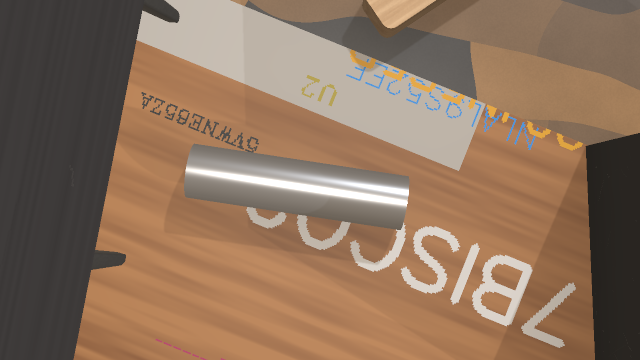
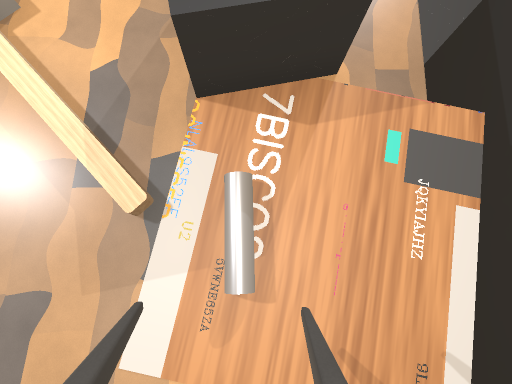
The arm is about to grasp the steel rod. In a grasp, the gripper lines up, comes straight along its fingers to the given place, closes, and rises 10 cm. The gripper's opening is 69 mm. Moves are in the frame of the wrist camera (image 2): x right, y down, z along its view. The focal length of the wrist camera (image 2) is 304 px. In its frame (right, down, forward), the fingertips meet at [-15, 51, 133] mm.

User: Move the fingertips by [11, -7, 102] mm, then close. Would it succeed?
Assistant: Yes

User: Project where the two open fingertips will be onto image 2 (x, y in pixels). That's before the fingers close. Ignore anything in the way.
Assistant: [206, 246] and [295, 250]

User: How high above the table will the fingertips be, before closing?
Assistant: 12 mm
